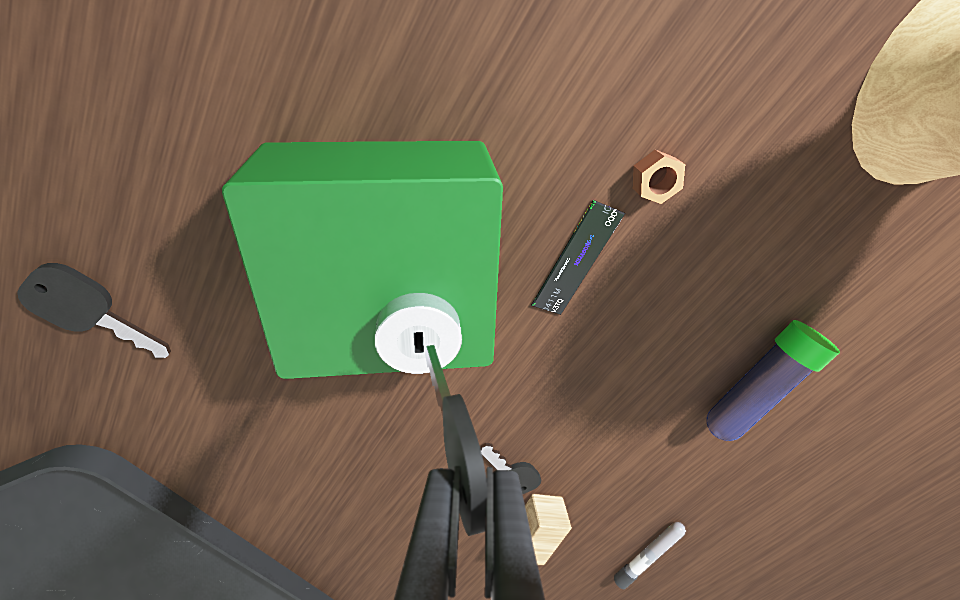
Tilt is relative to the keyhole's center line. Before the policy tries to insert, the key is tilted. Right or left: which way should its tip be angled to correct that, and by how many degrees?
Right, 9 degrees
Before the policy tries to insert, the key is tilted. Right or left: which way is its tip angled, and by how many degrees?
Left, 9 degrees
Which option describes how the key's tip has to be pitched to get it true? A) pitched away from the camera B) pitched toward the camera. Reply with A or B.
B
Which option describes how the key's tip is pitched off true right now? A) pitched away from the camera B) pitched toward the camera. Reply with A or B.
A
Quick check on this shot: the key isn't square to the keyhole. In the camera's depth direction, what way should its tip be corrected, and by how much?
Toward the camera, 2°
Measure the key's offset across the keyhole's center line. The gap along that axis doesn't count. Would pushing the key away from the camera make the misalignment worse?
No
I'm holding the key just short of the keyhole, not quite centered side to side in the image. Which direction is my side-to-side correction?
Leftward.
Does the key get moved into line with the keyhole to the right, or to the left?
left
